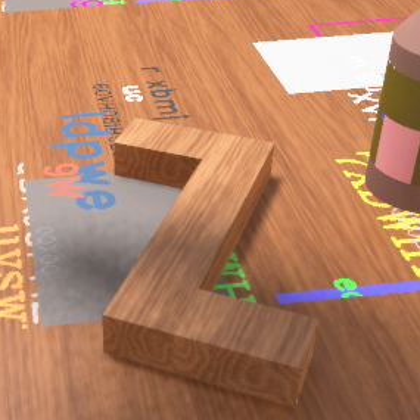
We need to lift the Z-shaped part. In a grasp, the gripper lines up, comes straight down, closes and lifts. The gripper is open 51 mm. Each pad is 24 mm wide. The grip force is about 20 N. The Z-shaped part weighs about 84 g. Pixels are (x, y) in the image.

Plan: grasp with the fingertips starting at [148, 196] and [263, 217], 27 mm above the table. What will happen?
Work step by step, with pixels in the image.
Way in: clear.
Between the pads: nothing. They close 7 mm short of it.
Answer: The fingers miss it, and close on air.
